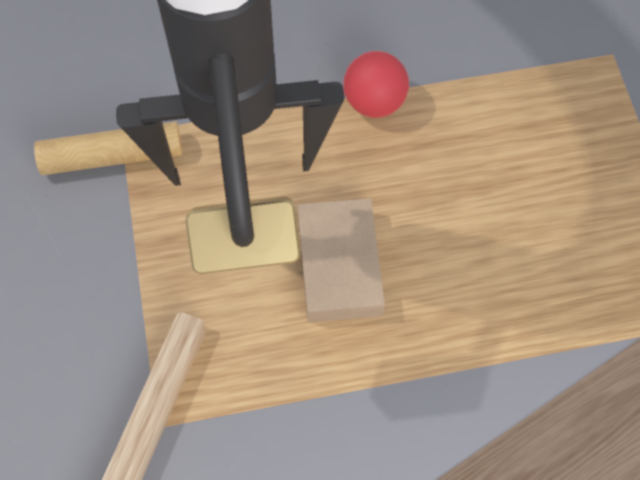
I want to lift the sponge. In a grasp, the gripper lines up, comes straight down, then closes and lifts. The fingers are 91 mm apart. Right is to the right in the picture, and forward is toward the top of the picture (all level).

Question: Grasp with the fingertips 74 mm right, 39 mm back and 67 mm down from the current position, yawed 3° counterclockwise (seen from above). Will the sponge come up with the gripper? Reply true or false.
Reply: true
